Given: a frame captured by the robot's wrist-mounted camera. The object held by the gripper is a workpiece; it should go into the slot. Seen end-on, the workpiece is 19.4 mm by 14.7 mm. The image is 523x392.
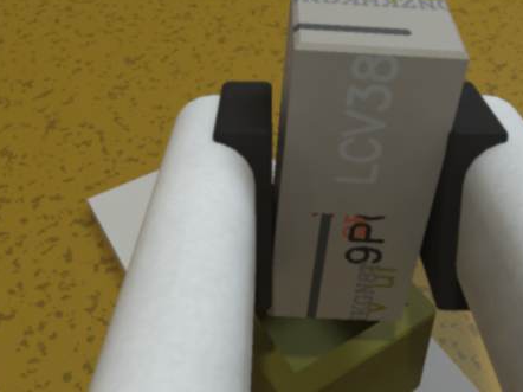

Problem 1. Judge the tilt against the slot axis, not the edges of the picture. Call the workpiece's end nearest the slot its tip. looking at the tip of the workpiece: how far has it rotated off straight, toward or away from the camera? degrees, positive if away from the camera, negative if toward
-1.9°
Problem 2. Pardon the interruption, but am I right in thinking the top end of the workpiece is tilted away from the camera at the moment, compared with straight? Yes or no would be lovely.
Yes
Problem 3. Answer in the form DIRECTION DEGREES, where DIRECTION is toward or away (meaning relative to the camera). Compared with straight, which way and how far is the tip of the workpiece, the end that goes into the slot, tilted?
toward 1.9
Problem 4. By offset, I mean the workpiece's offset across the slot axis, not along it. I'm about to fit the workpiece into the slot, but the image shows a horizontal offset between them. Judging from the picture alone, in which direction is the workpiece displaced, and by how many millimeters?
Right, 1 mm.
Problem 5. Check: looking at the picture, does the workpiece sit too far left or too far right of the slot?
Too far right
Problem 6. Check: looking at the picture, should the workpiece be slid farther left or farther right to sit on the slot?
Farther left
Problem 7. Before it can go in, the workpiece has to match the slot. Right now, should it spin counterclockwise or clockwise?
counterclockwise
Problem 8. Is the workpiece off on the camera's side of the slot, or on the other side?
the camera's side
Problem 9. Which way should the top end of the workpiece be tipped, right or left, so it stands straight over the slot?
It should be tipped left.
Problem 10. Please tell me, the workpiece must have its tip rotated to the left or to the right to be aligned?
To the right.
